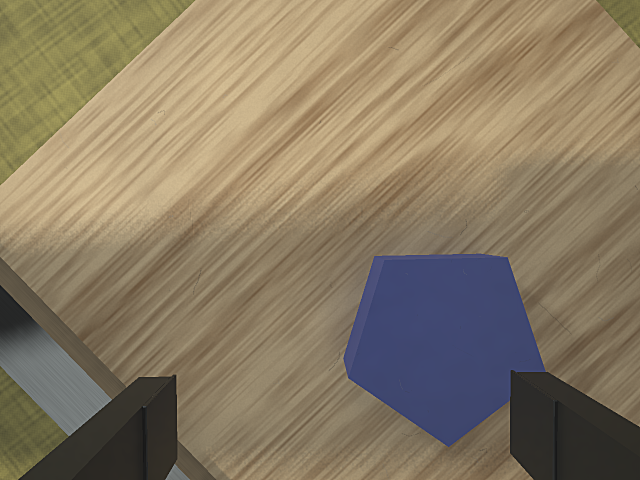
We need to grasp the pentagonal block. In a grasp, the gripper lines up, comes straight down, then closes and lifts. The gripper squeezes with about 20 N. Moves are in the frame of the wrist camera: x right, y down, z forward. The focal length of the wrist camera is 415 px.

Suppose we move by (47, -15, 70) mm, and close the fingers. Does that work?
Yes
